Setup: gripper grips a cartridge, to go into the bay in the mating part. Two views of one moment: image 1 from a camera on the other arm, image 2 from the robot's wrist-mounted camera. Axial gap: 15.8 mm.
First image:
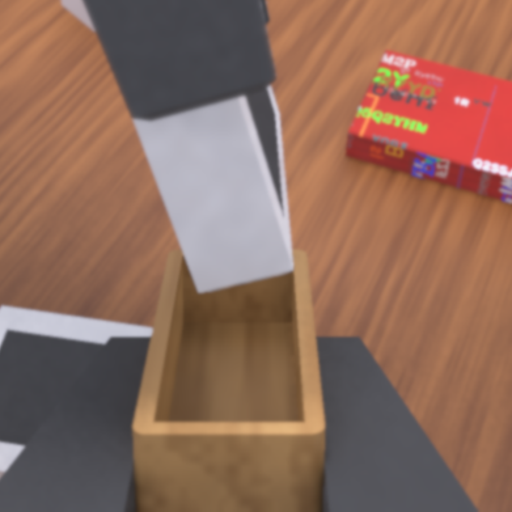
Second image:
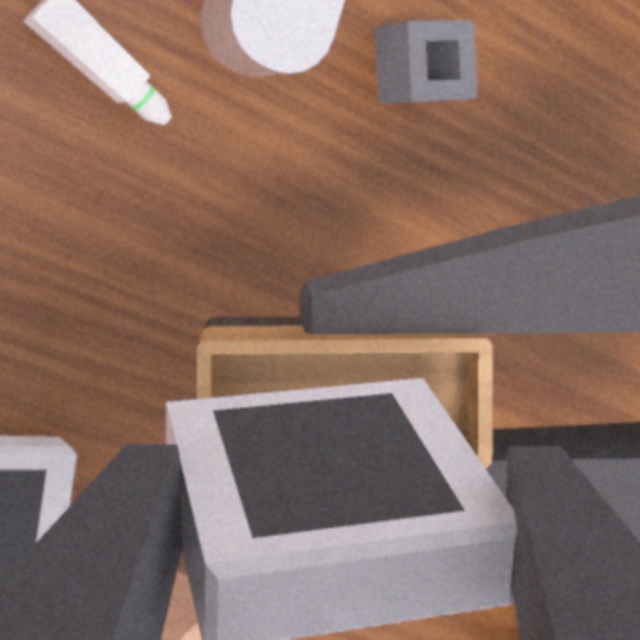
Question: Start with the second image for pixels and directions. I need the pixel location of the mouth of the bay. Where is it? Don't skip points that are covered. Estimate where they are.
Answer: (345, 405)
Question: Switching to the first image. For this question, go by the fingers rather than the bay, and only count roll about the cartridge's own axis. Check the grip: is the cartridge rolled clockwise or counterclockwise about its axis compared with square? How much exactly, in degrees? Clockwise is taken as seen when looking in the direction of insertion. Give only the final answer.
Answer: Clockwise, 3.4°
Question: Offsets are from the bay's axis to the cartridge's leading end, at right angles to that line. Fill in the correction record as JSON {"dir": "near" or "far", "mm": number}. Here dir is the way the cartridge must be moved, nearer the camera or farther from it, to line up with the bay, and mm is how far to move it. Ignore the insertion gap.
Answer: {"dir": "near", "mm": 9}
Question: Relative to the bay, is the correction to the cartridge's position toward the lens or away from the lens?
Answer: Toward the lens
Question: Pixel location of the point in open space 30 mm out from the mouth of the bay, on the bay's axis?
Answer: (233, 128)
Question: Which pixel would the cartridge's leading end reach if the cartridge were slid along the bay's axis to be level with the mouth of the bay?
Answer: (246, 296)
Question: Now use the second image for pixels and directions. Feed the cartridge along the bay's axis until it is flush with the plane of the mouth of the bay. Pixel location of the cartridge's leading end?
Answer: (293, 397)
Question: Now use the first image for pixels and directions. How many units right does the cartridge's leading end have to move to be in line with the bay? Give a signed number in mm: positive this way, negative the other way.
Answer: -2
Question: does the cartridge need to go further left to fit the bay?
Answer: yes
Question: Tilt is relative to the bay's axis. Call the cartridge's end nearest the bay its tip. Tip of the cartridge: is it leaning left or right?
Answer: Right.
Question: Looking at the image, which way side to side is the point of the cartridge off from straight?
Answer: Right
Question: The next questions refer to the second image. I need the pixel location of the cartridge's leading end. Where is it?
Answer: (295, 421)
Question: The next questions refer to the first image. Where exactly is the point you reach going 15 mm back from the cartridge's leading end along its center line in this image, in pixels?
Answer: (218, 116)
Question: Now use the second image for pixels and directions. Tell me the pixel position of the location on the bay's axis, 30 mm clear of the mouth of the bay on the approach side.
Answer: (358, 457)
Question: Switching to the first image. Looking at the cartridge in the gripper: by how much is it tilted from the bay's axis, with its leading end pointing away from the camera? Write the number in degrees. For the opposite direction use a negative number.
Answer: 12.2
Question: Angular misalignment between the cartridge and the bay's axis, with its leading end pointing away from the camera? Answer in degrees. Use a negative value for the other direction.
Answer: 12.2
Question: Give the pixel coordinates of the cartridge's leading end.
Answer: (246, 199)
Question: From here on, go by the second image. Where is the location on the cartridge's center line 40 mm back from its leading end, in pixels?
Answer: (366, 582)
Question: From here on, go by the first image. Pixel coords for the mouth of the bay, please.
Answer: (234, 326)
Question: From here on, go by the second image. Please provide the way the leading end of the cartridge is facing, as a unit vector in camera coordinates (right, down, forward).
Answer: [-0.27, -0.28, 0.92]
